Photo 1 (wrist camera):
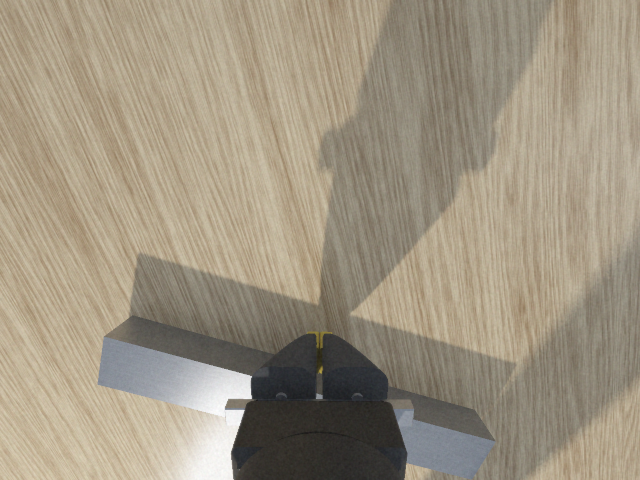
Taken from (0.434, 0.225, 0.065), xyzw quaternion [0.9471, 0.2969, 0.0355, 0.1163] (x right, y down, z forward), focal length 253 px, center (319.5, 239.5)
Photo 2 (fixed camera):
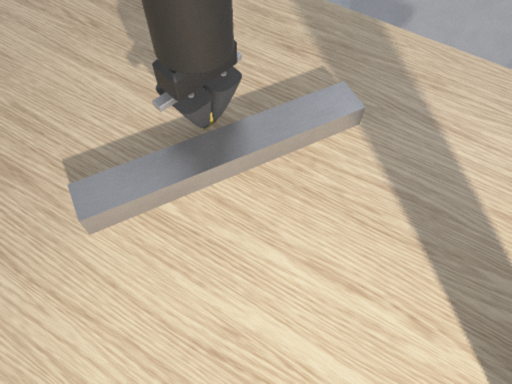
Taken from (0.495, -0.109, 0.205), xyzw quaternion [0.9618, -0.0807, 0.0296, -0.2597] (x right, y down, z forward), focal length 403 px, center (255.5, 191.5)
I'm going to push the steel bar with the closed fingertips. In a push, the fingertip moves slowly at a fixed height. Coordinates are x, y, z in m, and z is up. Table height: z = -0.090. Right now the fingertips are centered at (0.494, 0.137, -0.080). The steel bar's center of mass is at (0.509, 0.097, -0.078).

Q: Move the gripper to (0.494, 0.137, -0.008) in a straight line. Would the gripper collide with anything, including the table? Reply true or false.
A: false
